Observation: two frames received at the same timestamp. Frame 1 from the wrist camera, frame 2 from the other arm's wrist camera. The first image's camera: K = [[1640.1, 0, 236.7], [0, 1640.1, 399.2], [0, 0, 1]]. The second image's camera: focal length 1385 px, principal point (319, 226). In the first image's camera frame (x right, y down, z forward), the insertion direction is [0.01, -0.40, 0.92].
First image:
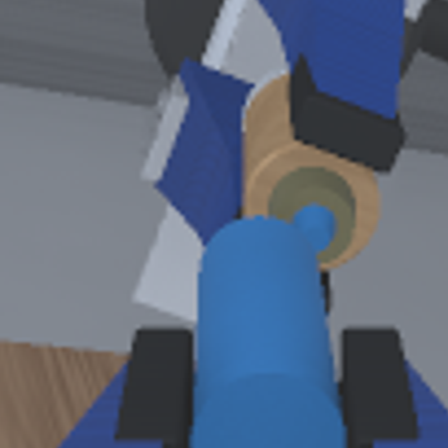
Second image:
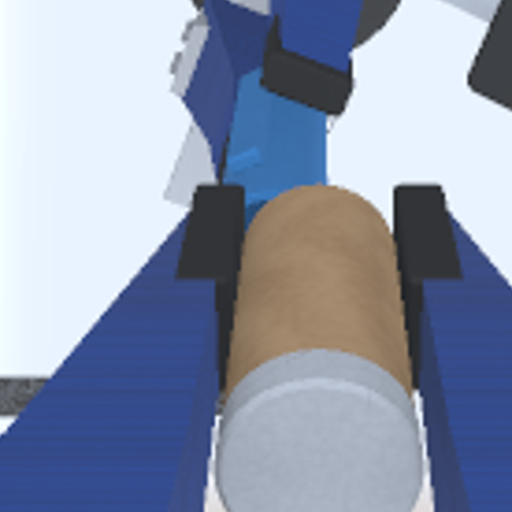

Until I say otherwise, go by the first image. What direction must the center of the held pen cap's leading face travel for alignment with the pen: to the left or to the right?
Right
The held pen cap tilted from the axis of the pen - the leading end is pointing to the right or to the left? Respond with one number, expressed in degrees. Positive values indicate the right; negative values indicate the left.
-1
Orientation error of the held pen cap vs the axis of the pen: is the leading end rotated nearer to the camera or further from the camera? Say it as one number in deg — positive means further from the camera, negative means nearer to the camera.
0
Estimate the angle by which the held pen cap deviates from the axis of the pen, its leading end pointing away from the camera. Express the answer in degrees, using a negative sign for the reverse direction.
0
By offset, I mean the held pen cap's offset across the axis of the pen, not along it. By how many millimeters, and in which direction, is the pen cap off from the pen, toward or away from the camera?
3.4 mm away from the camera
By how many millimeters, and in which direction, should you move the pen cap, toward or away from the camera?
3.4 mm toward the camera
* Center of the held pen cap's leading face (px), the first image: (258, 272)
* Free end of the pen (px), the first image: (315, 239)
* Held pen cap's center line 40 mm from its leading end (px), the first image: (266, 404)
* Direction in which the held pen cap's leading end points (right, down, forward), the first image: [-0.01, -0.40, 0.91]
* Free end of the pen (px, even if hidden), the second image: (319, 212)
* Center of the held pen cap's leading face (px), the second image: (270, 245)
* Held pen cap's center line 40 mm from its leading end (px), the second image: (279, 139)
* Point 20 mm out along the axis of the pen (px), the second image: (319, 158)
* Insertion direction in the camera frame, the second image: [0.00, 0.39, -0.92]
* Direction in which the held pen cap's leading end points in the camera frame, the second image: [0.00, 0.40, -0.92]
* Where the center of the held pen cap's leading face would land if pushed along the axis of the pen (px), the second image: (270, 248)
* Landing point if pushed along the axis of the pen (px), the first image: (258, 270)
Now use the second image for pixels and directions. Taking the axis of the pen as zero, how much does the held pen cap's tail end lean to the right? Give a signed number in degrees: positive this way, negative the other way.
0
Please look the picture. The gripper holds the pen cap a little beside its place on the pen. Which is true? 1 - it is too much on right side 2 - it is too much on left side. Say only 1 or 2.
2
